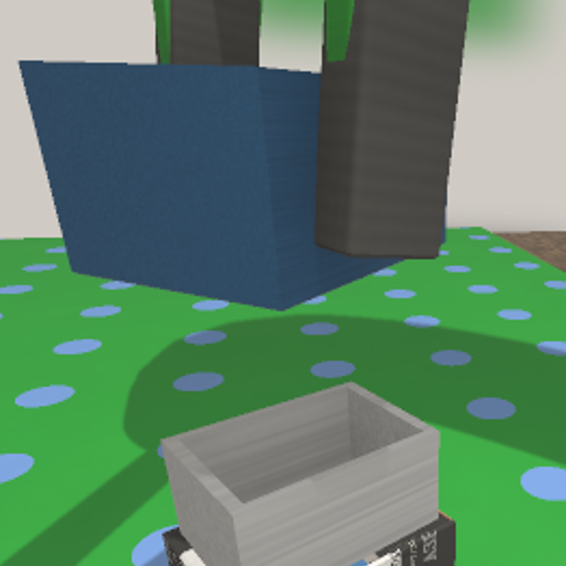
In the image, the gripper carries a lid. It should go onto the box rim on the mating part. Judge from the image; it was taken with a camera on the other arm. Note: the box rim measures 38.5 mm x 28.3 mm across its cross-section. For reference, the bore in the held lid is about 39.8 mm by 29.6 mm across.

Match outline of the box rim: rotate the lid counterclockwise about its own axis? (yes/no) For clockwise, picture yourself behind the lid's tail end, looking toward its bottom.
No
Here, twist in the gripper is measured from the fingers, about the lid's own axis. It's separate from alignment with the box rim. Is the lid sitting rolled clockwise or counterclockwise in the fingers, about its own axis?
Counterclockwise
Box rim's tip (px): (304, 435)
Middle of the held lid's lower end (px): (285, 256)
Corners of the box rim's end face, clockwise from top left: (160, 439), (351, 381), (439, 430), (232, 515)
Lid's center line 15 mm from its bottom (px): (274, 152)
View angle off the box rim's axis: 61.4°
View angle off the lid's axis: 77.1°
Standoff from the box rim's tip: 31.5 mm
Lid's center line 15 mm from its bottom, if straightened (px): (274, 152)
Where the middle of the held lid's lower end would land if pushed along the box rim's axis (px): (303, 435)
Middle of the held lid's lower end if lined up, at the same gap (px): (286, 256)
